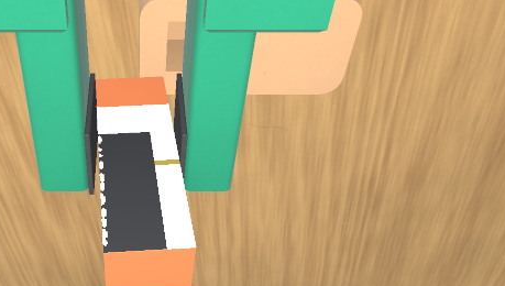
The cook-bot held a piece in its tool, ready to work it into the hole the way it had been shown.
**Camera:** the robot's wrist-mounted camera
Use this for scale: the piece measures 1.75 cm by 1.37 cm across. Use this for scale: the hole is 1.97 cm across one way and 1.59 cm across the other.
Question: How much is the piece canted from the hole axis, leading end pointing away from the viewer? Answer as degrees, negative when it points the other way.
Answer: -1

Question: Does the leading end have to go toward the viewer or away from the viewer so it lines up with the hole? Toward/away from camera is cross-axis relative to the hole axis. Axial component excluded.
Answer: Toward

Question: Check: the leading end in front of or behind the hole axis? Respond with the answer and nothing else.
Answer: Behind

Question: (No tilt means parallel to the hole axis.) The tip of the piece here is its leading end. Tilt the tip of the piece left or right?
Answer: Right

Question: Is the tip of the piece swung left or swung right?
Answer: It's swung left.

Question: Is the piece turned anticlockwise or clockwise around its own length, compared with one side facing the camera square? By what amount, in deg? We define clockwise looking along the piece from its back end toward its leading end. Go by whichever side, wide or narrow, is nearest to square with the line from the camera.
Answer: 5 deg clockwise

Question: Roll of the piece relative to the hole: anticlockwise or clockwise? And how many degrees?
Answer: 0 deg

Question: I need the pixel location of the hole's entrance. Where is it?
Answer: [202, 47]

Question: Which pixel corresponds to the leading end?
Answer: [129, 99]

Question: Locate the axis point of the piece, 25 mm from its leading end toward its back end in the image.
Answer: [136, 162]

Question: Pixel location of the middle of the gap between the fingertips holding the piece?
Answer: [135, 161]

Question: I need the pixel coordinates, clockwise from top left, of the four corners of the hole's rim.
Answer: [167, 21], [241, 21], [233, 71], [165, 71]

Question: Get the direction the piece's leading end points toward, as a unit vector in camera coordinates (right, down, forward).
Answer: [-0.08, -0.72, 0.69]

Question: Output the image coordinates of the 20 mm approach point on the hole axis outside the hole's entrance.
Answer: [208, 89]

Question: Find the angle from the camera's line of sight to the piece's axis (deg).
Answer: 36

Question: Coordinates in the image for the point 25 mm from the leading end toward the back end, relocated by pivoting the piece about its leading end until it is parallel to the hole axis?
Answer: [128, 162]

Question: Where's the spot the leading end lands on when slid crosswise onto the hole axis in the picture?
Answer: [207, 82]

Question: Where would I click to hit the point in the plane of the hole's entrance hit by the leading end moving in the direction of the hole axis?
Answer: [129, 64]

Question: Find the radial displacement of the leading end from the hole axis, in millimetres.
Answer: 21
